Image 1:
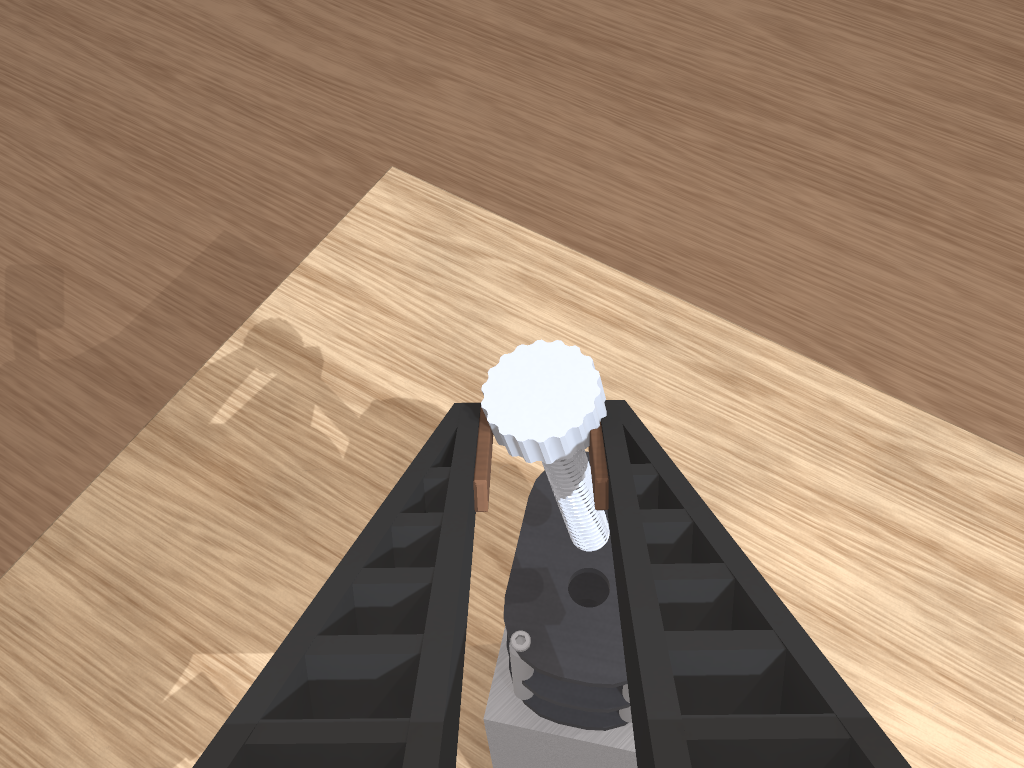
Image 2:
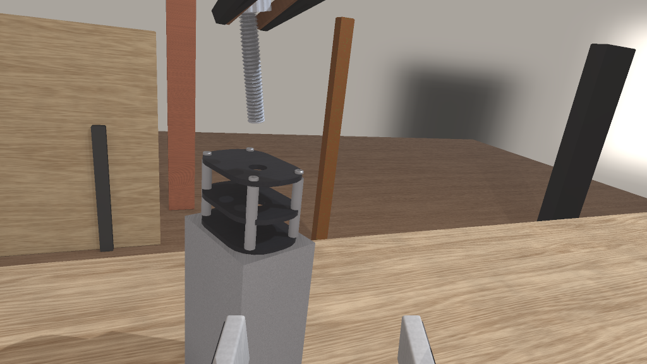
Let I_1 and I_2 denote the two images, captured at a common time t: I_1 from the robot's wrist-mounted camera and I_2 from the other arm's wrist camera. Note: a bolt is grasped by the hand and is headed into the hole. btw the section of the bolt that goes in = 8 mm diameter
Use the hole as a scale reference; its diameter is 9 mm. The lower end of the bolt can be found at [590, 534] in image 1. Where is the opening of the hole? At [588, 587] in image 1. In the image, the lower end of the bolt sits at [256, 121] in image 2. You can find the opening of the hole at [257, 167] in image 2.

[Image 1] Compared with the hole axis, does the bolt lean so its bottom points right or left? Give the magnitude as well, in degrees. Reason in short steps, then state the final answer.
Bottom at [590, 534]
50 mm back along its center line: [544, 400]
If it were straight, that would be at [600, 399]
The difference has a component of 55.9 px left
At about 6.3 px/mm, that's 55.9 / 6.3 = 8.9 mm
Its top leans asin(8.9 / 50) = 10° that way, so its bottom points right
So: 10° right
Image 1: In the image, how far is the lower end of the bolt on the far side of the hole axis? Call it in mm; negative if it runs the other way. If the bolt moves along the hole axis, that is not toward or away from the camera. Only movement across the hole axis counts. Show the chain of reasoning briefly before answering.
Image 1: bottom at [590, 534], hole at [588, 587]
Image 2: bottom at [256, 121], hole at [257, 167]
Let g be the gap along the axis, d the offset away from image 1's camera, and s the offset to the right in image 1
s ≈ -0.5 mm
In image 1 it looks 10.4 mm out along the axis: 0.38 g + 0.93 d = 10.4
In image 2 it looks 21.0 mm out along the axis: 0.96 g + 0.22 d + 0.19 s = 21.0
Solving: g = 21.4 mm, d = 2.4 mm
So: 2.4
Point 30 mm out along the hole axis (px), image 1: [593, 526]
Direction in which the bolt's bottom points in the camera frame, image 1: [0.21, 0.54, 0.81]
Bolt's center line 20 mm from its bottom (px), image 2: [252, 76]
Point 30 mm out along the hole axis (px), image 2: [261, 103]
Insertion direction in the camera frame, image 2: [-0.11, 0.94, 0.31]
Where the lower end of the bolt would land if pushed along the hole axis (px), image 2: [253, 166]
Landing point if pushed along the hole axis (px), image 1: [587, 576]
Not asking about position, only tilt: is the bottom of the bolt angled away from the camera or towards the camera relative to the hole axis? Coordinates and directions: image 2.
Away
